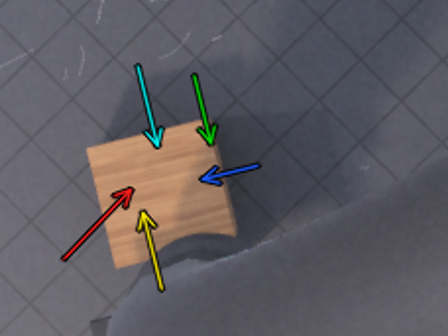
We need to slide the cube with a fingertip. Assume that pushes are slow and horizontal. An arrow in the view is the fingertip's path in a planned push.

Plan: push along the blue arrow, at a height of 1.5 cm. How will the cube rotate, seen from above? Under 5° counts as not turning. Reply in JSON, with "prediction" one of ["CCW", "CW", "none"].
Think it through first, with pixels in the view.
The push goes from (258, 165) to (202, 179).
In the view, it goes mostly left.
The center of mass is at (165, 189).
The push's line passes through the center of mass.
Pushing left, through the center of mass, slides it with almost no turn.
Answer: {"prediction": "none"}
